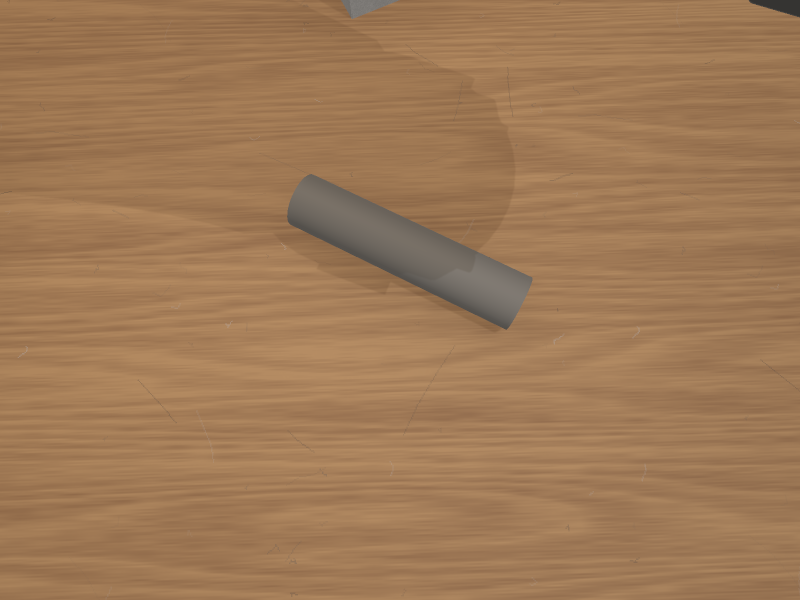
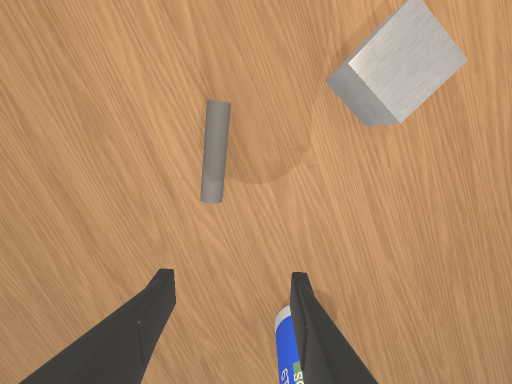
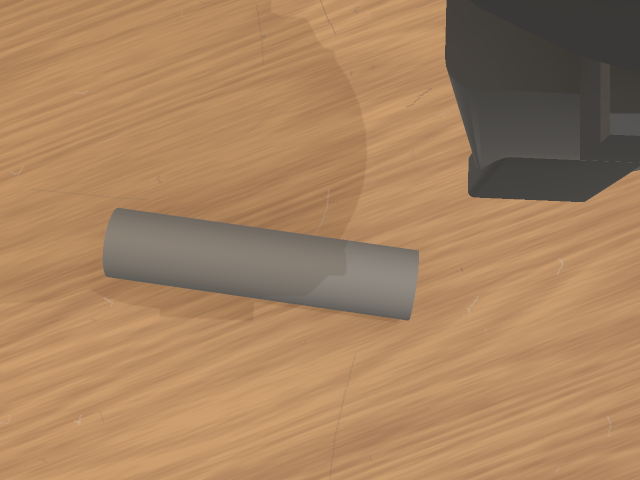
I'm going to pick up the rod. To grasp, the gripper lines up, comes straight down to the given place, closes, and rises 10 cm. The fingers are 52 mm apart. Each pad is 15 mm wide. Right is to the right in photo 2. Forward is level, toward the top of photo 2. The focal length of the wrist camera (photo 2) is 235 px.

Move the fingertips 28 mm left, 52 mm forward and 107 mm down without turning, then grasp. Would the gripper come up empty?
Yes
